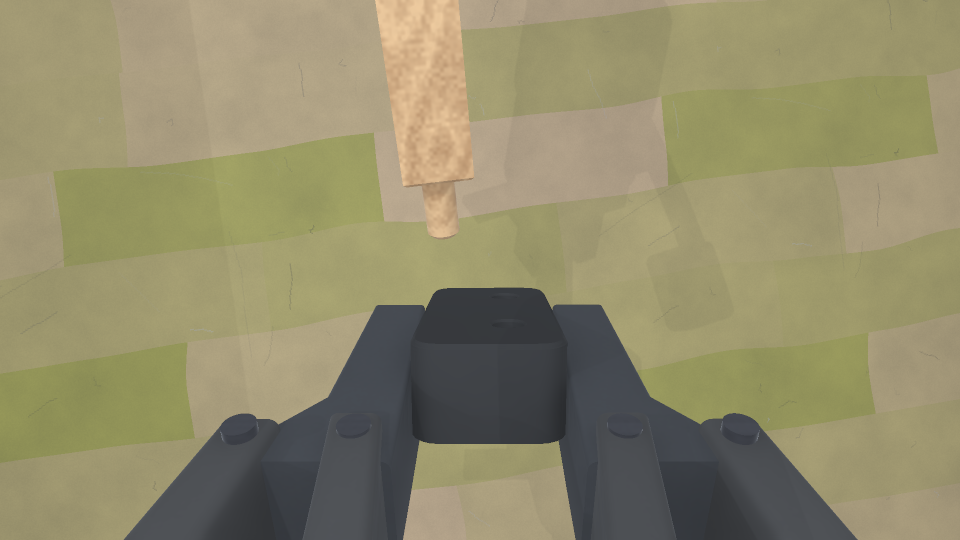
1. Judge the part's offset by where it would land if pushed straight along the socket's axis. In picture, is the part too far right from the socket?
No
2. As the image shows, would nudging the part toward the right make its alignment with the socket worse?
No
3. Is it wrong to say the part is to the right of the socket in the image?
Yes
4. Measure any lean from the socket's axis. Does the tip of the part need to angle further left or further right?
Further left
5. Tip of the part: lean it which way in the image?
Left
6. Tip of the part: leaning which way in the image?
Right
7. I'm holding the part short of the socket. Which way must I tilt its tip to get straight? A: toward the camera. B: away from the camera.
A
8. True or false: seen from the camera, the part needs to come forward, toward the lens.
False
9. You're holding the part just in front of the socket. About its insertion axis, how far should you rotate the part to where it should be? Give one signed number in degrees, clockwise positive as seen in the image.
+7°
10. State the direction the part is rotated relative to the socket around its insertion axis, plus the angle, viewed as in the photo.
counterclockwise, 7°
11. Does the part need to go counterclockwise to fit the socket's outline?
No
